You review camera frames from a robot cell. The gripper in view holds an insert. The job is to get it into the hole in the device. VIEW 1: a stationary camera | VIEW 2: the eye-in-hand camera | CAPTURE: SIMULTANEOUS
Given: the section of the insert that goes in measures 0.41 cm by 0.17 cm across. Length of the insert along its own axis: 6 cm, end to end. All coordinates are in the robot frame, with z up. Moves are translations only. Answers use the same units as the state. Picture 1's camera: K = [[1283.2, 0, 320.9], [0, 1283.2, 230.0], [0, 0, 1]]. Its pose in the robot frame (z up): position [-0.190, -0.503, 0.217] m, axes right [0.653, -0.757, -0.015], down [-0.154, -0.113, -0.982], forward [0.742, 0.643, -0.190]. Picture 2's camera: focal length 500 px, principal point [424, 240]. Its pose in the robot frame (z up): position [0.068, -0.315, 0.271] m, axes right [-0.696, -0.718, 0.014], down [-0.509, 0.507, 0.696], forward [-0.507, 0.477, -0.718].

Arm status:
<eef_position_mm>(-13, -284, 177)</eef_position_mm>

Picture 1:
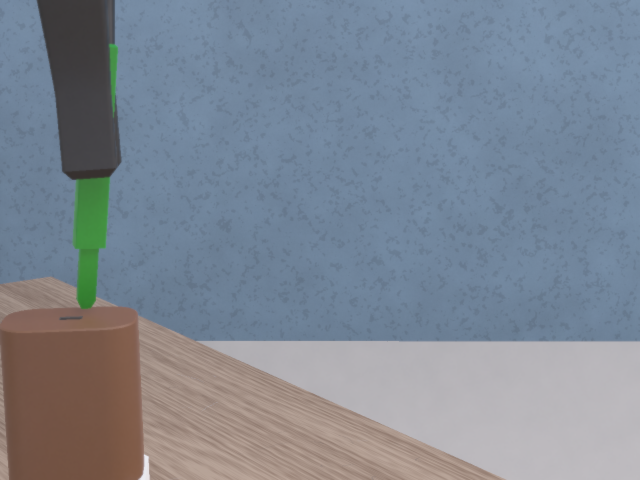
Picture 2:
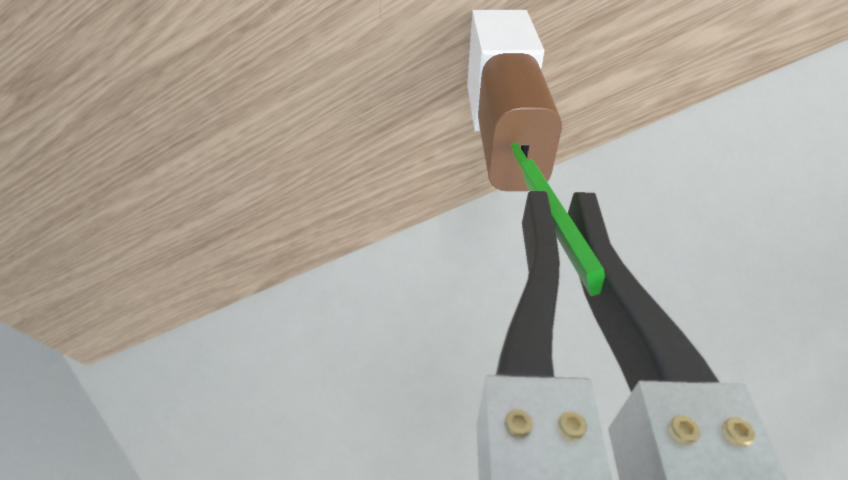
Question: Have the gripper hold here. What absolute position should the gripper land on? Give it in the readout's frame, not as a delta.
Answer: (-13, -284, 177)
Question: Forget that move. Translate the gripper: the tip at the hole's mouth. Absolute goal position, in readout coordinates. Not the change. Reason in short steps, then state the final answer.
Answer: Now at (-13, -284, 177)
Move by (-5, -1, -1)
x: -13 - 5 = -18
y: -284 - 1 = -285
z: 177 - 1 = 176
Answer: (-18, -285, 176)
